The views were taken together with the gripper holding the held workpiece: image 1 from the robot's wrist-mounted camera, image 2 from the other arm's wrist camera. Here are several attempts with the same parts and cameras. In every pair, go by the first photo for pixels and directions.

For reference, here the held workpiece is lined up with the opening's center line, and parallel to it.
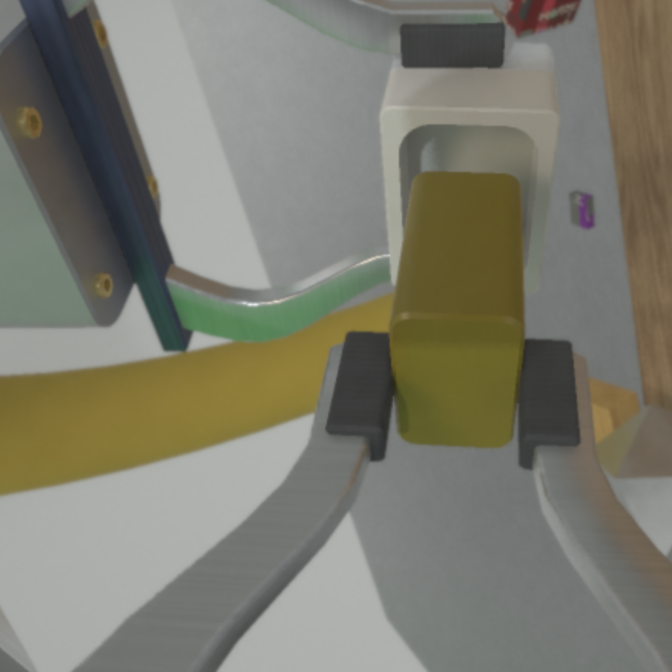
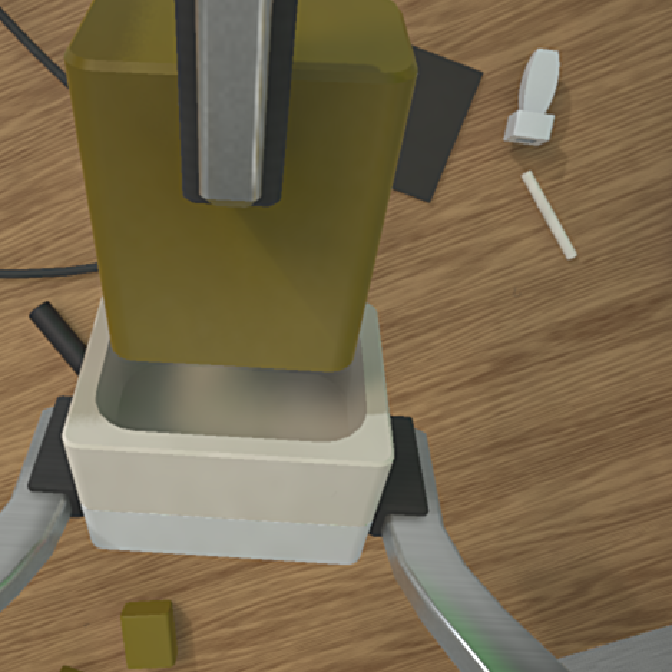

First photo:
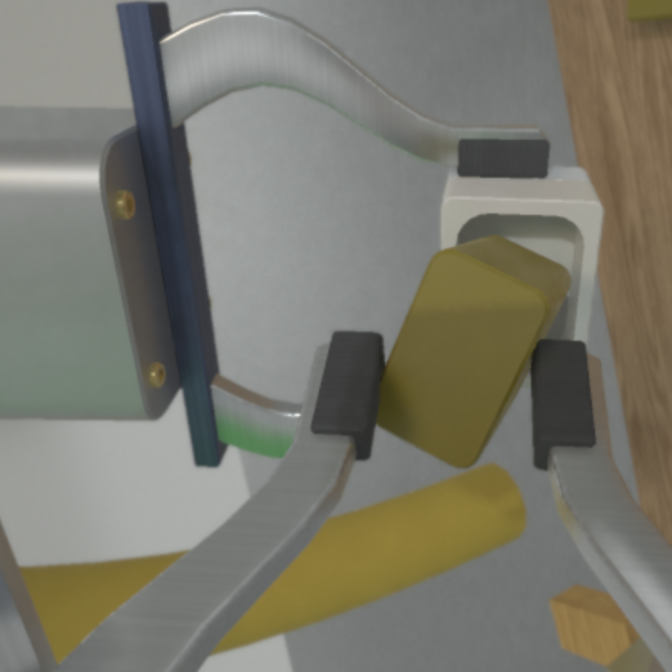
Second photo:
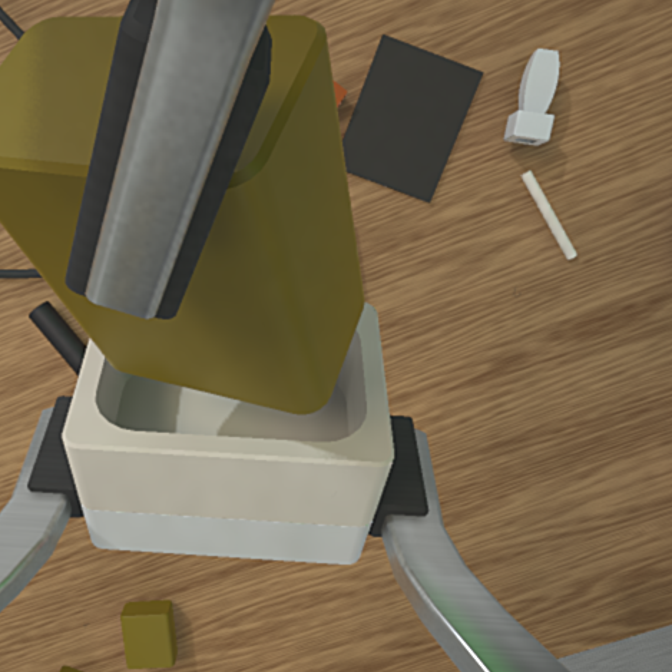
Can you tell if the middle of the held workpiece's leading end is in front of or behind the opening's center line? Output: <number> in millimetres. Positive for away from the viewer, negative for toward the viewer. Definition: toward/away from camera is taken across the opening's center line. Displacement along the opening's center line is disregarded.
-0.4

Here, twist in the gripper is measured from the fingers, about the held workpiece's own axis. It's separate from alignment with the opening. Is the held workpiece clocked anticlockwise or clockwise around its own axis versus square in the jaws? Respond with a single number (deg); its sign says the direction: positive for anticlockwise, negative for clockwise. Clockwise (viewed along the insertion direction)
-22

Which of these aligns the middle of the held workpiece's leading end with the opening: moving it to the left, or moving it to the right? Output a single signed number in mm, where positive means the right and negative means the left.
+3.3
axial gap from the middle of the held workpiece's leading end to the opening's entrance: 9.1 mm

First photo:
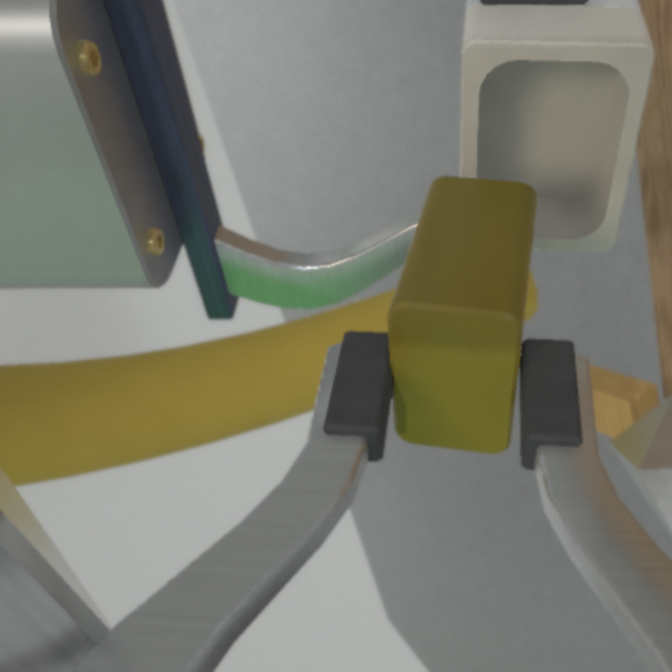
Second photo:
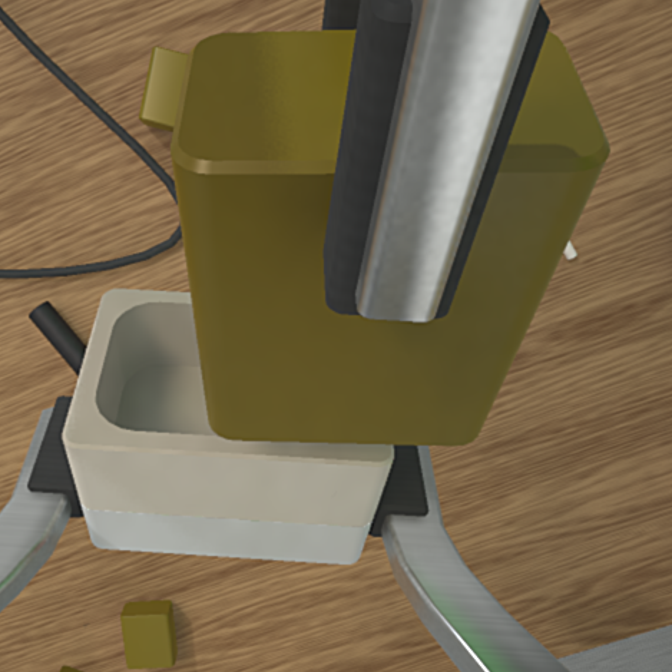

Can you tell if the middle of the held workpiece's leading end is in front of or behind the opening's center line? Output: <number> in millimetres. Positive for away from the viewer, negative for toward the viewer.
+10.8

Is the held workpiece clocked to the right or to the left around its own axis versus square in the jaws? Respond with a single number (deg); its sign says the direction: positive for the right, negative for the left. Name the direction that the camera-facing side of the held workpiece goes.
0

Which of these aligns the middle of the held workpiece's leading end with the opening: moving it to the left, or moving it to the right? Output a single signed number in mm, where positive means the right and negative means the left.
+10.9
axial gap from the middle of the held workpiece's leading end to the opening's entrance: 9.6 mm

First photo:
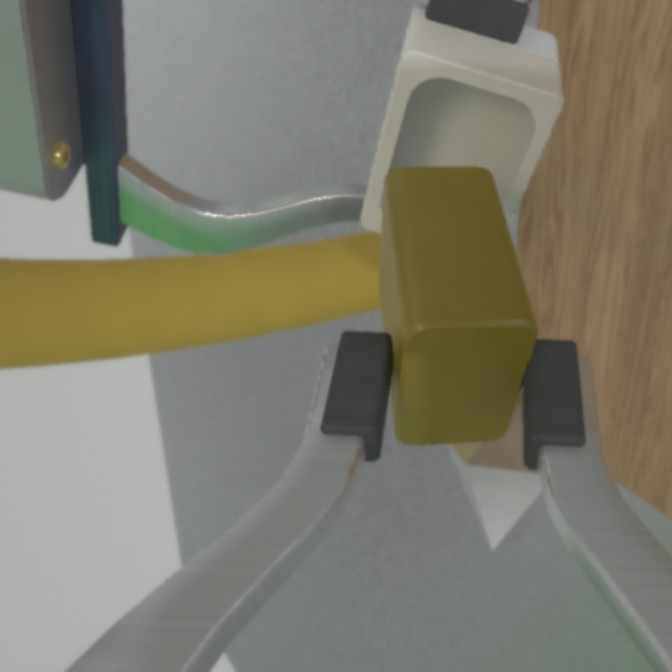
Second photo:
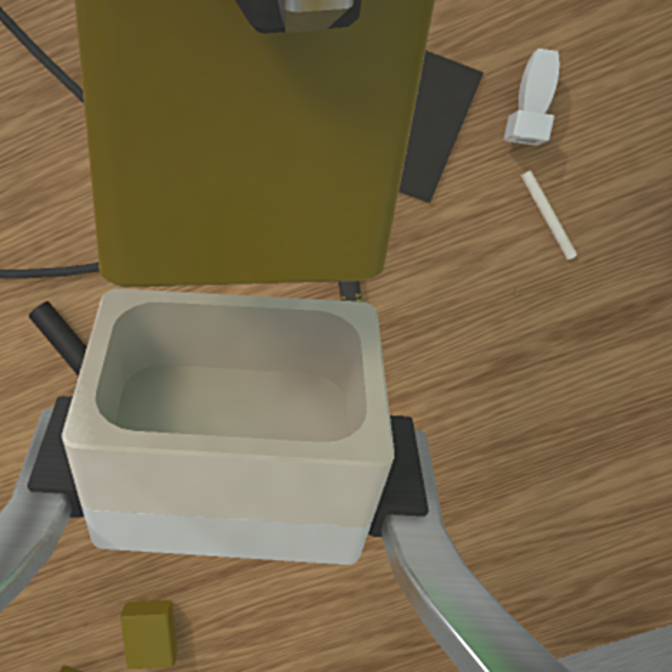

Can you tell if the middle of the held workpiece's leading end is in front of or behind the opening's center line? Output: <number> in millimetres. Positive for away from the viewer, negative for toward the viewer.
-0.4

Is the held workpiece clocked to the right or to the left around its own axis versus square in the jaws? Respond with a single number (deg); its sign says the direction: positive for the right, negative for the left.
+6

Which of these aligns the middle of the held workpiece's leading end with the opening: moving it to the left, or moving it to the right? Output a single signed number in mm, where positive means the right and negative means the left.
+2.5
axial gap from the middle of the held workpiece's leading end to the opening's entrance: 19.9 mm

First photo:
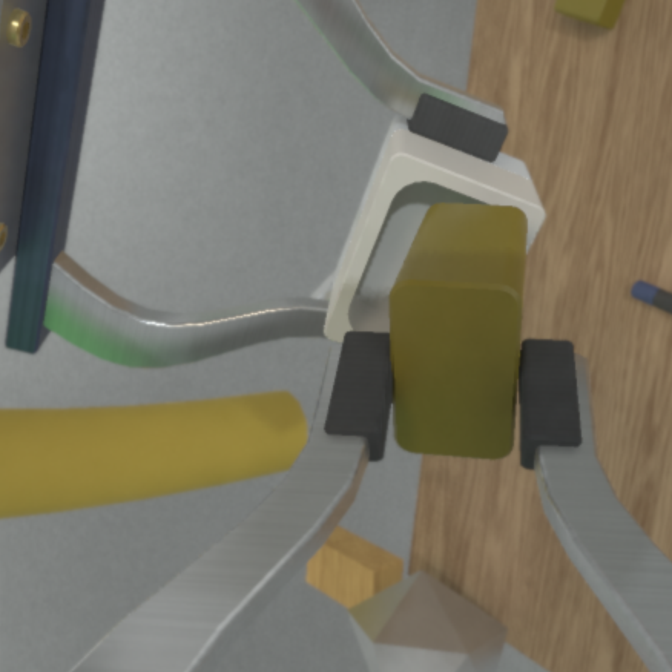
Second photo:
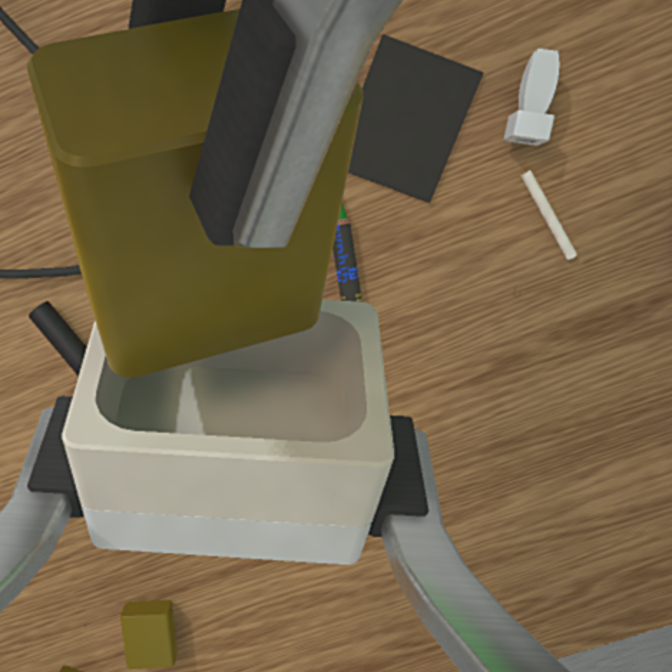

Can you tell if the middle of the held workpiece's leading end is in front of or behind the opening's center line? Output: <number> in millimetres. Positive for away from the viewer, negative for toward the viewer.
-0.9

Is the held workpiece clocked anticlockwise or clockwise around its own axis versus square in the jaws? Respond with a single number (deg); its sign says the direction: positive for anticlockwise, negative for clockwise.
+1

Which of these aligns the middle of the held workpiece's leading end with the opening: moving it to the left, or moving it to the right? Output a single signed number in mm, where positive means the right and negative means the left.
-7.6
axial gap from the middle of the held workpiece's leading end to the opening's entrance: 4.5 mm
